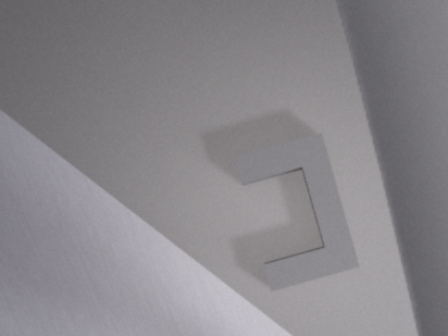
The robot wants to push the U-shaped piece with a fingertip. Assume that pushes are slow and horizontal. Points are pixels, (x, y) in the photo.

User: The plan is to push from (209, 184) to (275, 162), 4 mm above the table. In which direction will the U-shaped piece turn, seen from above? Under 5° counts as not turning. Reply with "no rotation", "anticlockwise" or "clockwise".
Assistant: clockwise
